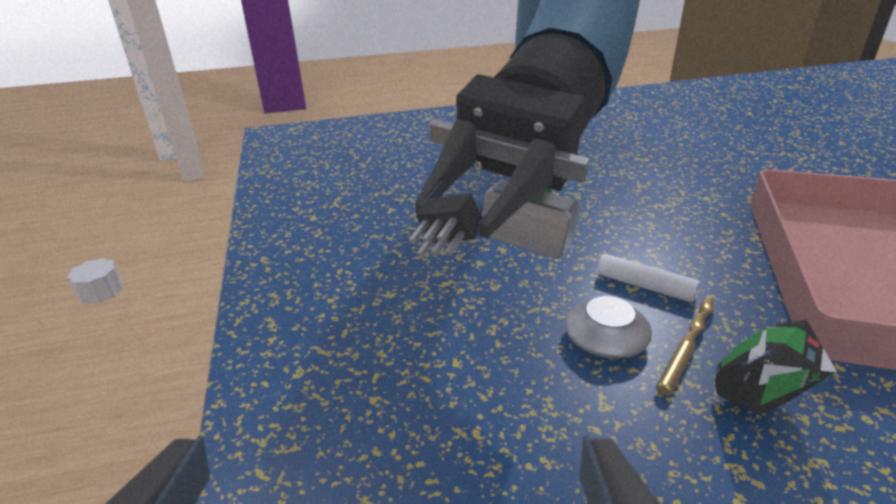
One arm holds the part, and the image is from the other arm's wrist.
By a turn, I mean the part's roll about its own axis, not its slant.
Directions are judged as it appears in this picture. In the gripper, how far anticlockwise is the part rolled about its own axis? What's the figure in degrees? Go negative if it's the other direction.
26
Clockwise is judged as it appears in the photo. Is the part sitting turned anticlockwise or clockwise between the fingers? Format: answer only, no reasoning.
anticlockwise
